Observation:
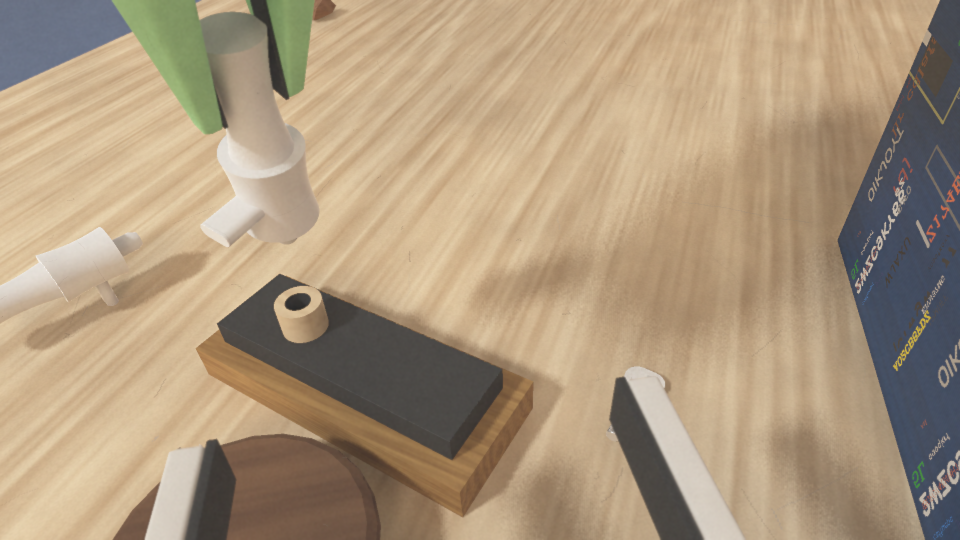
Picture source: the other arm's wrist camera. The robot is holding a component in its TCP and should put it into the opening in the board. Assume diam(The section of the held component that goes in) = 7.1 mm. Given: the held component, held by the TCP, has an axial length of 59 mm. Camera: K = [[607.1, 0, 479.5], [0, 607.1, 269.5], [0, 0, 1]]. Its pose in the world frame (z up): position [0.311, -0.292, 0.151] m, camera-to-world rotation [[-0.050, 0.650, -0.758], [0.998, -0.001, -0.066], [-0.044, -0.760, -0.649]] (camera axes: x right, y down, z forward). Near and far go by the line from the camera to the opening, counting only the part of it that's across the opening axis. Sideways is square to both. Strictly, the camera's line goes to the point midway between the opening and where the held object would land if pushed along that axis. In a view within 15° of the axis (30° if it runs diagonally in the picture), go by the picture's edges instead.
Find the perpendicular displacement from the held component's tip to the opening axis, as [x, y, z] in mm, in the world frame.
[-2.0, -4.0, 0.0]

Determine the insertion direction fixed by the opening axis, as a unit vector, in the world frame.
[0.00, 0.00, -1.00]

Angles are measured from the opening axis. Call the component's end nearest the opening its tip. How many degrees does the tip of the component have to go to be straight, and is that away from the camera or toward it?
14°, toward the camera

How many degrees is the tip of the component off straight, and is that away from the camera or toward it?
14°, away from the camera

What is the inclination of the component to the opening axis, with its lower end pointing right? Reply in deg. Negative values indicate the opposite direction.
-1

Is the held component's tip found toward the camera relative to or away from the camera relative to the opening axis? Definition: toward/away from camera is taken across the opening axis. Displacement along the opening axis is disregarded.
toward

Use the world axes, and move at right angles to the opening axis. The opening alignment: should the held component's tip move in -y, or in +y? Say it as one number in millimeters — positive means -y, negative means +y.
4.0

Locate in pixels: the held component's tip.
(287, 237)

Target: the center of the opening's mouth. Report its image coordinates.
(297, 301)

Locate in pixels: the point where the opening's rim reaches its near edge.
(300, 309)

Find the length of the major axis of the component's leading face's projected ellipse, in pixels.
20 px

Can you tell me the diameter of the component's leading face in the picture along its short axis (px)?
14 px

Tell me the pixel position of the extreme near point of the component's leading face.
(289, 244)

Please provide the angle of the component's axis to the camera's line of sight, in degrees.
42 degrees

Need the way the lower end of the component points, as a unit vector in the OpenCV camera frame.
[-0.06, 0.60, 0.80]

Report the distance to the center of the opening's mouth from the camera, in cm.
18.5 cm

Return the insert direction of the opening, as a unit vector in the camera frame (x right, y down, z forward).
[0.04, 0.76, 0.65]

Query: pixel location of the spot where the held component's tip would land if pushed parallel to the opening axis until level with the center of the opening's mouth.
(309, 306)

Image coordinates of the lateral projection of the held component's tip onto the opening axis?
(275, 232)

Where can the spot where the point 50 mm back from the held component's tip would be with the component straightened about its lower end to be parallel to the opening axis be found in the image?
(227, 45)
